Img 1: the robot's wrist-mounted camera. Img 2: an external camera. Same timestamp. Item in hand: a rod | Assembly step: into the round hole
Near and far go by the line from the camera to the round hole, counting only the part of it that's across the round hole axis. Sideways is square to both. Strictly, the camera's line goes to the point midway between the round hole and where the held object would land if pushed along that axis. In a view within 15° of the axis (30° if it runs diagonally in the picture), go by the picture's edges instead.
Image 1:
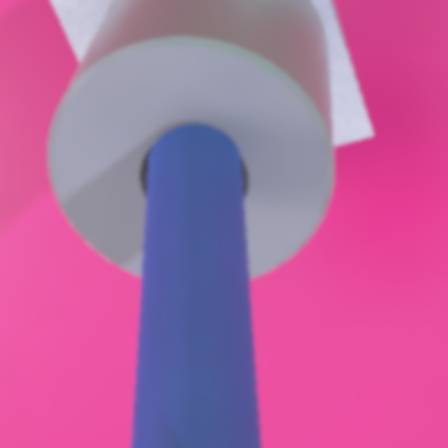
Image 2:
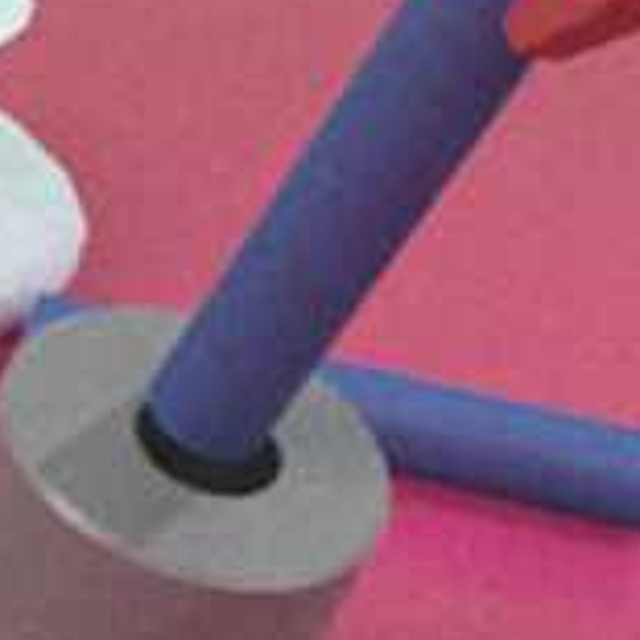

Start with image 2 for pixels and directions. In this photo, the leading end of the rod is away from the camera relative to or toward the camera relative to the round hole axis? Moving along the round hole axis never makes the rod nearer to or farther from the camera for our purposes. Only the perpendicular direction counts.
away

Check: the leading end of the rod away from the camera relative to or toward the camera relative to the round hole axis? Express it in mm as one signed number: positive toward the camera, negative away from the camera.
-3.4

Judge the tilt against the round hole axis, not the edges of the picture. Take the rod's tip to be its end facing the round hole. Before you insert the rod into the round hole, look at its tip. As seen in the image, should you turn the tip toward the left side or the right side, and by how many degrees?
The right side, 8 degrees

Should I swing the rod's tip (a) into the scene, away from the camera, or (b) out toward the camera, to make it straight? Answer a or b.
b

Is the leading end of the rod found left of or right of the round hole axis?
left

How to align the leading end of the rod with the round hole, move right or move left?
right

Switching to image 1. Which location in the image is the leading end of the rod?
(194, 162)

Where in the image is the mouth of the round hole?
(193, 180)

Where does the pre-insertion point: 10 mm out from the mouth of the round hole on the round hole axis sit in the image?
(187, 214)

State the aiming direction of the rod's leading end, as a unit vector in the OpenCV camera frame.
[0.00, -0.58, 0.81]

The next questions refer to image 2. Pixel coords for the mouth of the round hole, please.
(208, 443)

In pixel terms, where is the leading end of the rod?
(206, 412)

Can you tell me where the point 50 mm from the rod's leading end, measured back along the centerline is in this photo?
(427, 91)

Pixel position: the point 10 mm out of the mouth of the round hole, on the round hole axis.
(238, 377)

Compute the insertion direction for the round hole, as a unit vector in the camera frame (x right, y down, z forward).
[-0.22, 0.67, 0.71]

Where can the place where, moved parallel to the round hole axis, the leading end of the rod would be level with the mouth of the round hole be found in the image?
(202, 419)

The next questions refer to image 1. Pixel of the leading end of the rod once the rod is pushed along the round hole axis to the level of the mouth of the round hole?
(195, 159)
